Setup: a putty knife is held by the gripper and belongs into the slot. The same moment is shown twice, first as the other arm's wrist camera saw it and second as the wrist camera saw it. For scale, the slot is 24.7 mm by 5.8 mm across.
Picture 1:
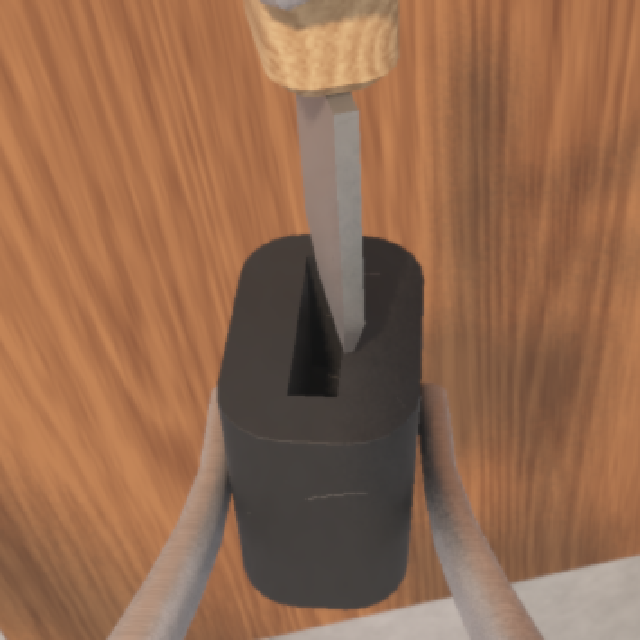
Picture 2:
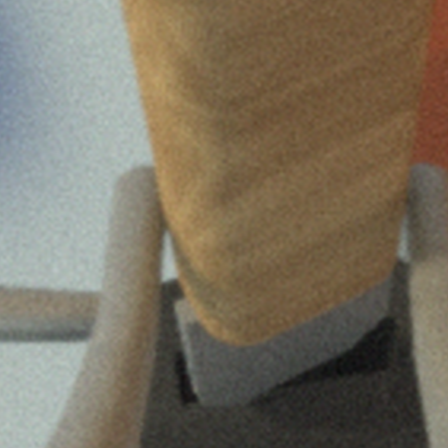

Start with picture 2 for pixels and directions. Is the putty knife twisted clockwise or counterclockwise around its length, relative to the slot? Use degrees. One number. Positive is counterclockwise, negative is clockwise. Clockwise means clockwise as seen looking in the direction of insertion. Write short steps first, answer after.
Across its leading end, its midline runs from (233, 401) to (347, 344)
Matched to the slot, that would run from (227, 383) to (353, 361)
So it's rolled about 17° counterclockwise
Answer: 17
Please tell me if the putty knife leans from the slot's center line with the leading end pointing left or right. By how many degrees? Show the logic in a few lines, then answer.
Leading end at (290, 372)
50 mm back along its center line: (285, 196)
If it were straight, that would be at (305, 209)
The difference has a component of 20.4 px left
At about 12.48 px/mm, that's 20.4 / 12.48 = 1.6 mm
Its tail end leans asin(1.6 / 50) = 2° that way, so its leading end points right
Answer: right, 2°
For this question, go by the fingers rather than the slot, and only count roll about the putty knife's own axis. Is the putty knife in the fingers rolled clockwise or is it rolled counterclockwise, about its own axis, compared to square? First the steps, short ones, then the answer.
Across its leading end, its midline runs from (233, 401) to (347, 344)
Square in the fingers, that would run from (226, 372) to (354, 372)
So it's rolled about 27° counterclockwise
Answer: counterclockwise
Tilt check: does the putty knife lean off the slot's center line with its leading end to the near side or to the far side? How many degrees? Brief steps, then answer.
If it were straight, the putty knife would be seen about 15° from end-on
It's seen about 16° from end-on
Its tail end leans 16 - 15 = 1° to the far side, so its leading end points to the near side
Answer: near side, 1°
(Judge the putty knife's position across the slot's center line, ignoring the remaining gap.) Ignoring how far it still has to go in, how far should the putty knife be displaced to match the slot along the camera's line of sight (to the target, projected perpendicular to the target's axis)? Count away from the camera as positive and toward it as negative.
+1.9 mm
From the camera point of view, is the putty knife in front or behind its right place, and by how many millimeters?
In front, 1.9 mm
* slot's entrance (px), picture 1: (321, 322)
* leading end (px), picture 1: (336, 312)
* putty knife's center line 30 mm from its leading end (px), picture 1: (323, 94)
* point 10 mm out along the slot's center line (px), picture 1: (319, 259)
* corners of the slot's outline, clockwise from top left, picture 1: (307, 256), (351, 258), (337, 397), (287, 395)
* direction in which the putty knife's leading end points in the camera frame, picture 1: [0.04, 0.62, 0.78]
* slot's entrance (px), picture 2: (289, 359)
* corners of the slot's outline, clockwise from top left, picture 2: (172, 353), (395, 315), (406, 366), (180, 405)
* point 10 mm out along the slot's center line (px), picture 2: (291, 333)
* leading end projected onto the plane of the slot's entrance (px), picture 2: (290, 377)
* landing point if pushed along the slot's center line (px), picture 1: (336, 324)
